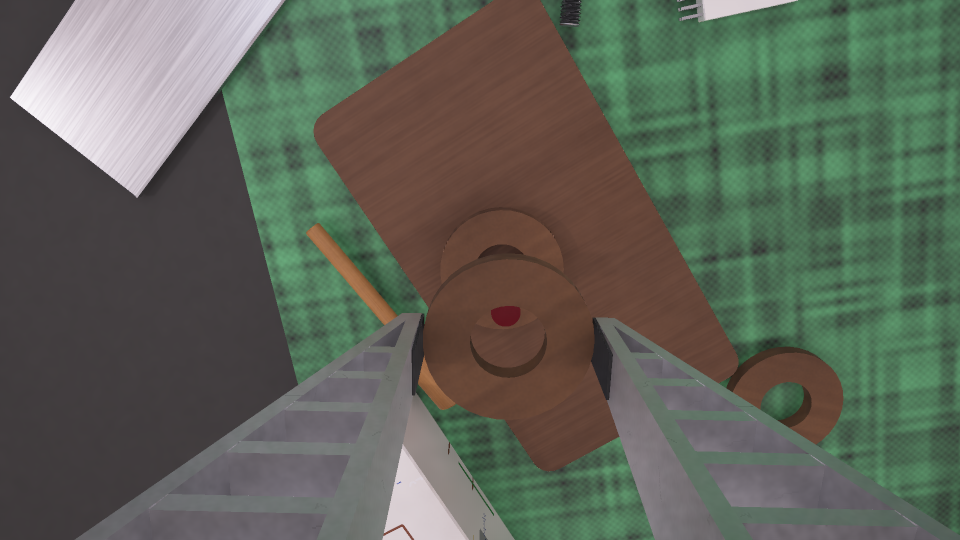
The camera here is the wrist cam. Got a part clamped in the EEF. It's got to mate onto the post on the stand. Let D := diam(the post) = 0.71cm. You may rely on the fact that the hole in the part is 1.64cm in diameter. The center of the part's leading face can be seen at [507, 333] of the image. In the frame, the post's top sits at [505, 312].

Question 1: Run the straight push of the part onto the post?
Yes. It's lined up and straight, so slide it straight on.
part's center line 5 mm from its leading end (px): [508, 341]
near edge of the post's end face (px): [504, 298]
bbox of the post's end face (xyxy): [491, 298, 520, 326]
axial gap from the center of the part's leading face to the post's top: 13.9 mm
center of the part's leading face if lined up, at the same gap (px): [507, 333]
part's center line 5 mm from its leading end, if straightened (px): [508, 341]
